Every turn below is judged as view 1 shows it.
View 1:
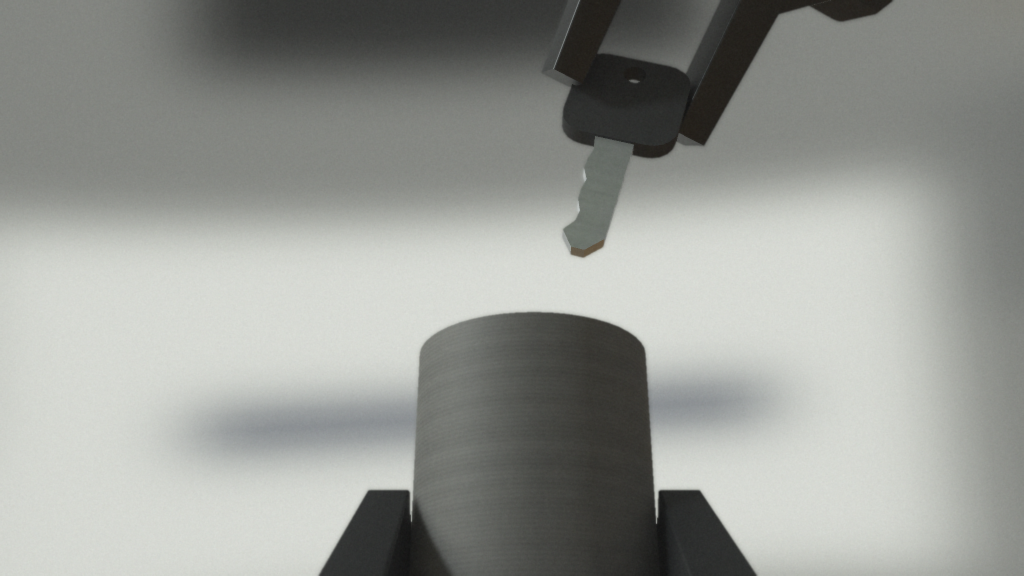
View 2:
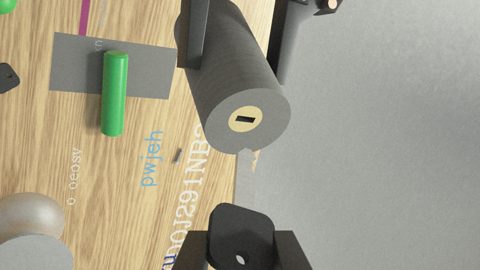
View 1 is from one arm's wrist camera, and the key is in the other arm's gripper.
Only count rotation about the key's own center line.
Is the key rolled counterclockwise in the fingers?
yes
